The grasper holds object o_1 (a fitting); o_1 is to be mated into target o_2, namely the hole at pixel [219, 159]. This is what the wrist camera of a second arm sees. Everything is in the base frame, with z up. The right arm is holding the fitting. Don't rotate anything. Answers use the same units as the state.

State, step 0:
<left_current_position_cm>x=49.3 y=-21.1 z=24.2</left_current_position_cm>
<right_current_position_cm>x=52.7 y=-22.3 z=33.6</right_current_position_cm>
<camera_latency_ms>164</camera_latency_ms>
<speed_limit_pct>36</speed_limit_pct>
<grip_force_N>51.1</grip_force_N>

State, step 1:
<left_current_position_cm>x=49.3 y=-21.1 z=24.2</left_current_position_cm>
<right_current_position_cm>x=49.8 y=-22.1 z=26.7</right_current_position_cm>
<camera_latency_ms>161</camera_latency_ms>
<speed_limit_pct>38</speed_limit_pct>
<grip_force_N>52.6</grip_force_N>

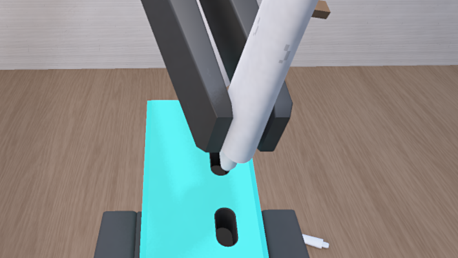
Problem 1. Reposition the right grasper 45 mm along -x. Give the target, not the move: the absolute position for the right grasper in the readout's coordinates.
x=45.3 y=-22.1 z=26.7

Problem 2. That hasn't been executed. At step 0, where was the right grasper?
x=52.7 y=-22.3 z=33.6

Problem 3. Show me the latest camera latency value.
161 ms
